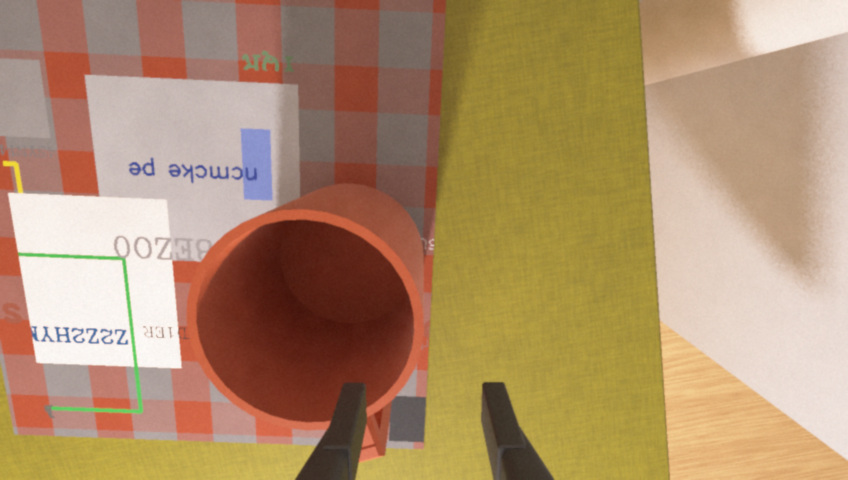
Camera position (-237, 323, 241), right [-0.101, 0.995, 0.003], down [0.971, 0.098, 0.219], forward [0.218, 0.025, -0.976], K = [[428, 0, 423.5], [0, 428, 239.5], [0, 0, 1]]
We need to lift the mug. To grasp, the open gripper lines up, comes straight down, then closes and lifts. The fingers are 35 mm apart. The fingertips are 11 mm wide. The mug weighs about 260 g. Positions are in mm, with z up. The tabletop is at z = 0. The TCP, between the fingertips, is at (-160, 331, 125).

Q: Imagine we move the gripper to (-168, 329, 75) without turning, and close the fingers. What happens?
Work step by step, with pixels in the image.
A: Open fingertips: (377, 315) and (461, 315)
Their height above the table: 75 mm
Way in: clear.
The fingers overlap it by 22 mm from their tips.
Width at the pads: 4 mm
Once gripped, the pads press on it about 10° from head-on.
Weight: about 260 g
Center of mass: (340, 290), 39 mm horizontally from the middle of where it's gripped
The pads can hold that.
Answer: It's held firmly, and lifts cleanly.

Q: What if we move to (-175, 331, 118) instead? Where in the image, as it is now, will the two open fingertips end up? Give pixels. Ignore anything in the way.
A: (372, 348) and (484, 348)

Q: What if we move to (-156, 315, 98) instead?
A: (332, 366) and (427, 366)

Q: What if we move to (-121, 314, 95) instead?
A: (325, 443) and (415, 442)

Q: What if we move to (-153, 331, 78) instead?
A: (379, 352) and (463, 352)

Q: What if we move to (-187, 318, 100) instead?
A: (345, 287) and (445, 287)

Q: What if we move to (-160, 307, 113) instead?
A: (299, 375) and (405, 375)
